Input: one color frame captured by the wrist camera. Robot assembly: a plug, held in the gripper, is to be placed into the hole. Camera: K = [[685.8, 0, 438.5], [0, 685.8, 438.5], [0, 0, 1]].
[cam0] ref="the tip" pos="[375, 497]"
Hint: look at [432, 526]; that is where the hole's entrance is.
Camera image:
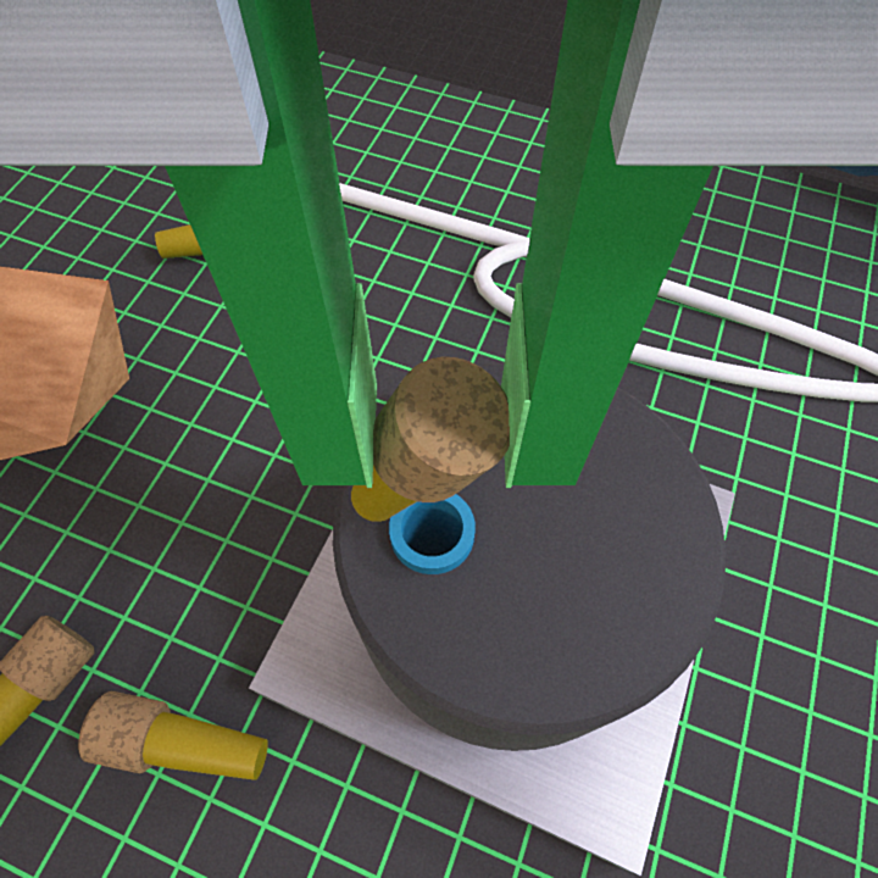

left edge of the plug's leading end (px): [351, 498]
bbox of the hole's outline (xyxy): [401, 497, 463, 556]
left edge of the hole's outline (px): [401, 530]
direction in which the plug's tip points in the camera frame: [-0.33, 0.33, 0.88]
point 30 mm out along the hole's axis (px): [430, 464]
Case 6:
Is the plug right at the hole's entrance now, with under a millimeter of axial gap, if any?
no
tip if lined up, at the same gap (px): [431, 507]
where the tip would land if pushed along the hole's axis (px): [379, 517]
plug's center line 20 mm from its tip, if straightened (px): [366, 451]
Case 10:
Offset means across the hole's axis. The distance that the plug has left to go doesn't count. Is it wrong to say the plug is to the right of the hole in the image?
Yes
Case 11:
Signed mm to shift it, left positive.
-11 mm
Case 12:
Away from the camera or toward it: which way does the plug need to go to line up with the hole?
toward
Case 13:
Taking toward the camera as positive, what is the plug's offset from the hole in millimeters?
-4 mm
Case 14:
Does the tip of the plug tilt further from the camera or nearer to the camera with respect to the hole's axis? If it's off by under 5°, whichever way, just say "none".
further
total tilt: 21°
